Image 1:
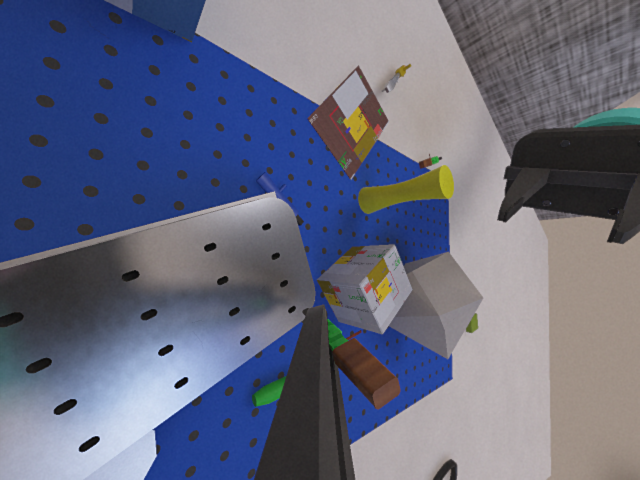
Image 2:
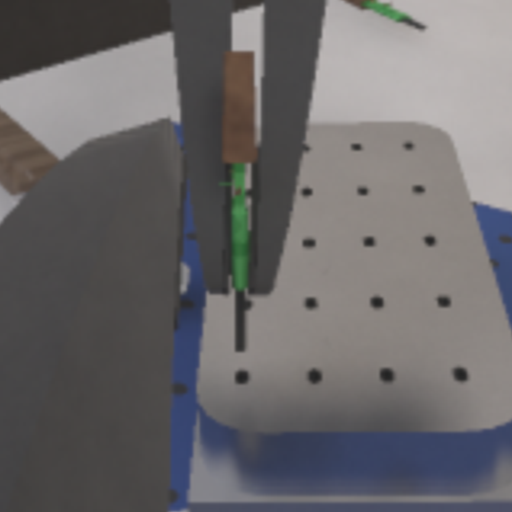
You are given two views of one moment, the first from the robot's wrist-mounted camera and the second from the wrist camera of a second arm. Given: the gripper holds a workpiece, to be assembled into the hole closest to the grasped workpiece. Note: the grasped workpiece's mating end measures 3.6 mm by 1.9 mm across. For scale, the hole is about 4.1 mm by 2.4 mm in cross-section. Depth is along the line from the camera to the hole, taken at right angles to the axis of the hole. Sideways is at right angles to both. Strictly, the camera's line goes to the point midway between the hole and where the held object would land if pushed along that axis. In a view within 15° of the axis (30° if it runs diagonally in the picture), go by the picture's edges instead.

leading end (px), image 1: (305, 310)
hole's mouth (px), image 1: (292, 309)
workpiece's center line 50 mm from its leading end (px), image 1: (378, 384)
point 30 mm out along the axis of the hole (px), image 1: (340, 329)
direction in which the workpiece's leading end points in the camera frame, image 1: [-0.41, -0.10, 0.91]
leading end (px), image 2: (240, 349)
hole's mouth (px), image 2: (242, 376)
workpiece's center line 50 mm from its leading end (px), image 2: (239, 71)
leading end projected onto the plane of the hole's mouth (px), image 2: (242, 384)
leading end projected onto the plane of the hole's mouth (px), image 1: (295, 306)

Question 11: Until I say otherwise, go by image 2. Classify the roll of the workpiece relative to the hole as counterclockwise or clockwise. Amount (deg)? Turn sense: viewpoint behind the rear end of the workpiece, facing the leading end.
Unclear from this view: probably between 17 degrees clockwise and 17 degrees counterclockwise. A closer look or another angle would help.

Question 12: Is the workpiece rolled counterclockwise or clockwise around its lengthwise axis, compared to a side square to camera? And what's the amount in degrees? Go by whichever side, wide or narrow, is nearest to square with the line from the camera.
Can't tell exactly from this view: probably between 50 degrees clockwise and 11 degrees counterclockwise. I'd look again from closer, or from another side.

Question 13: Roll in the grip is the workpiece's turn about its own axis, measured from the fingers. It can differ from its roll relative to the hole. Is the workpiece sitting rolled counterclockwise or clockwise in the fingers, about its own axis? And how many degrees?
Hard to tell from this view: probably between 9 degrees clockwise and 24 degrees counterclockwise. I'd look again from closer, or from another side.

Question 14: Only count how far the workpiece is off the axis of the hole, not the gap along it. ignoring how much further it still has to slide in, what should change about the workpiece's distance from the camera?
make it farther

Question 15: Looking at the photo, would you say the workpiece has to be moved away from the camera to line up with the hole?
Yes

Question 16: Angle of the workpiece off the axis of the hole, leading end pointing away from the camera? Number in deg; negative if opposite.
-17
